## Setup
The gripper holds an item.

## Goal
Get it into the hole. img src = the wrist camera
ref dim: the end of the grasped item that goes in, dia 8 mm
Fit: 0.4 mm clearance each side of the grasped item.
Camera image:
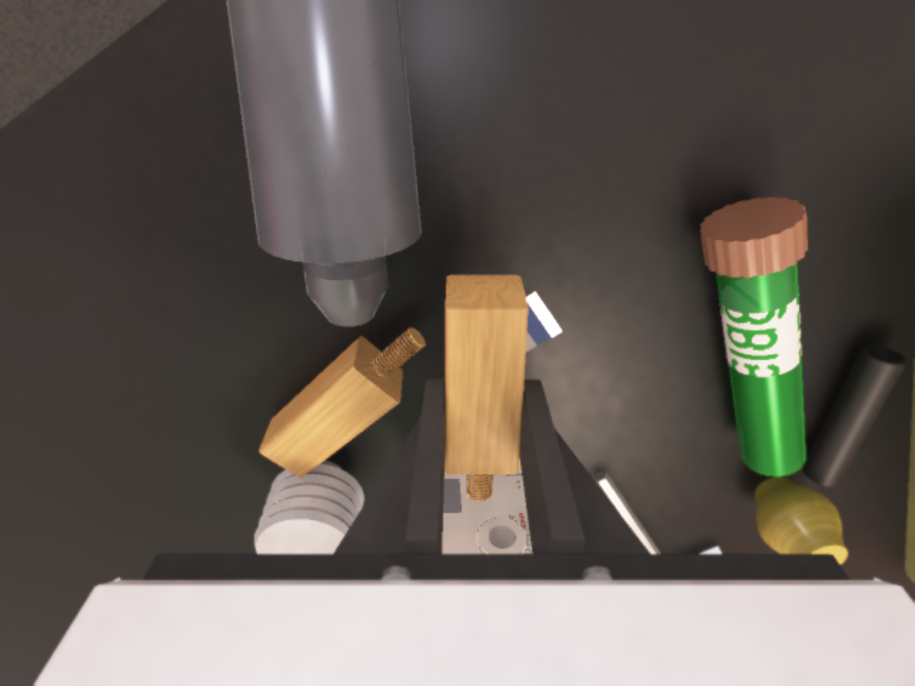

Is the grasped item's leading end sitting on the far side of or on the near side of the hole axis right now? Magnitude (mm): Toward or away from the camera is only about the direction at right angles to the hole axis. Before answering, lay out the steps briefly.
Tip at (479, 492), hole at (502, 536)
Gap along the axis ≈ 18.6 mm
Pushed straight in, it lands at (478, 532)
Its miss has a component of 2.0 px to the far side
Scale that way ≈ 2.58 px/mm
Offset = 2.0 / 2.58 = 0.8 mm
Answer: 0.8 mm to the far side

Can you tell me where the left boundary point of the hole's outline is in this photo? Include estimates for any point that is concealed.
(488, 535)

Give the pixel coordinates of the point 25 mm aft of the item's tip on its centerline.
(481, 429)

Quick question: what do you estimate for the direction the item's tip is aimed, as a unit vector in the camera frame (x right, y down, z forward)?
[0.00, 0.86, 0.52]

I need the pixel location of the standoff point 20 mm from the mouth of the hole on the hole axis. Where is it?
(504, 492)

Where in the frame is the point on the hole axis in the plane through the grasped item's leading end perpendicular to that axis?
(504, 496)

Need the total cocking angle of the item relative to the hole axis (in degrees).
0
